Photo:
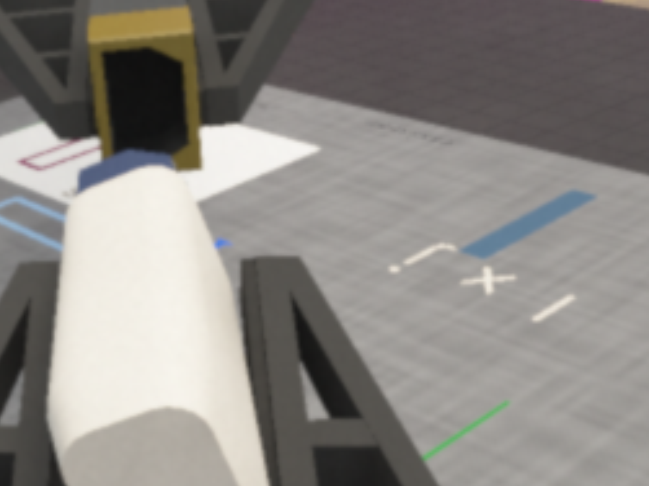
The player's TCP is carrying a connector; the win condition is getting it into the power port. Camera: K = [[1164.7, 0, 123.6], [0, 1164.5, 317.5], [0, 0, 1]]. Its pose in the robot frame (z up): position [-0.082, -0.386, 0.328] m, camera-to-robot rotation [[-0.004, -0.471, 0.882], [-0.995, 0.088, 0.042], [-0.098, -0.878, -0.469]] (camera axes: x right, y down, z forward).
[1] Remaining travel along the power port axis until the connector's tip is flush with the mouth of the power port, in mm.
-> 29.7 mm
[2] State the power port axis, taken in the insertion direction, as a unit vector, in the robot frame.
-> [1.00, 0.00, 0.01]
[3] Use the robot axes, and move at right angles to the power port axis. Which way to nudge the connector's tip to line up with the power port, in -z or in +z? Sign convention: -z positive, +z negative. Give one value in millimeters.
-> -2.3
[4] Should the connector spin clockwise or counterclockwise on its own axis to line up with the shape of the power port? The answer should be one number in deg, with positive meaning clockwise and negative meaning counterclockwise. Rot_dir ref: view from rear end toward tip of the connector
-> 17
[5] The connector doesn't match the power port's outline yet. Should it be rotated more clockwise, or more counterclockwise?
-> It should be rotated more clockwise.
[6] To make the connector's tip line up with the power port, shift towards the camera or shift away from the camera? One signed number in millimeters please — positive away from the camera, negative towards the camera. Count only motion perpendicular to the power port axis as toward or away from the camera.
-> -2.3
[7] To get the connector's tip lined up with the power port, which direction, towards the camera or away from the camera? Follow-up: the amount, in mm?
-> towards, 2.3 mm
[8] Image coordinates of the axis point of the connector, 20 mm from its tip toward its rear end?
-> (152,295)
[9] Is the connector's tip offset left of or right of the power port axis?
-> left
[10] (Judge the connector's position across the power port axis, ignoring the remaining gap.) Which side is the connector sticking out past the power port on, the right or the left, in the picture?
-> left
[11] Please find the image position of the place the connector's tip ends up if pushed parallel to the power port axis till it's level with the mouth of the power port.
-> (142,124)
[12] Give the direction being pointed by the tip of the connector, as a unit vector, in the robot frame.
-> [1.00, 0.00, 0.01]
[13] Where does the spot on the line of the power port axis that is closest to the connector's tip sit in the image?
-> (152,193)
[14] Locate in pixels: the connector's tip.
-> (147,213)
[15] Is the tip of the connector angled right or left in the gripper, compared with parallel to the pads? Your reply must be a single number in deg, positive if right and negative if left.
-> -1
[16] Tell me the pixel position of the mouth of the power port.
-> (147,107)
